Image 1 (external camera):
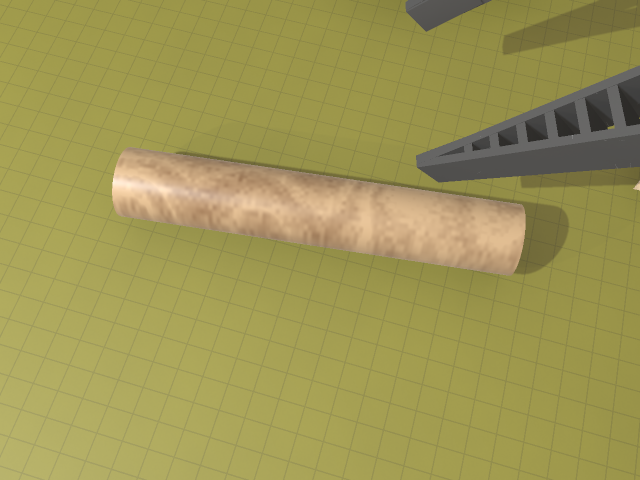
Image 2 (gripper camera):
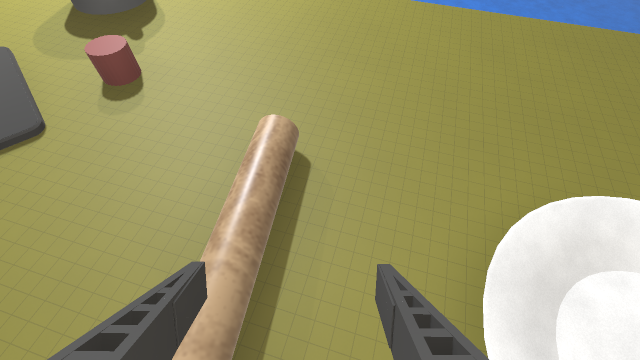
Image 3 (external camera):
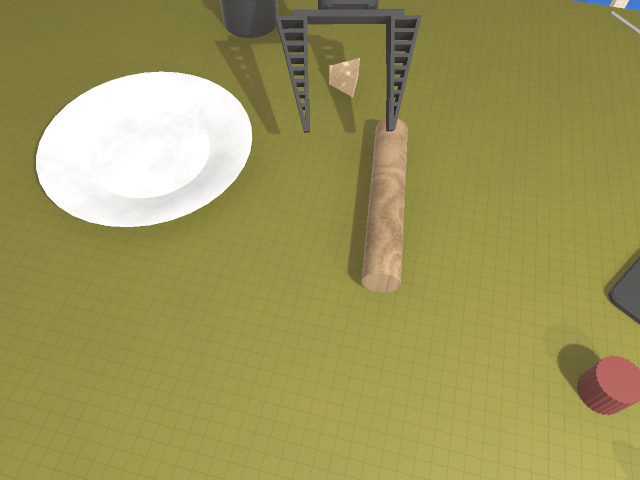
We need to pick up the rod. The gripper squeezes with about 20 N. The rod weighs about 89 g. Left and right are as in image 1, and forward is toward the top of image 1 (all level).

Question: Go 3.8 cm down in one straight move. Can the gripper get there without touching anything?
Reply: No.
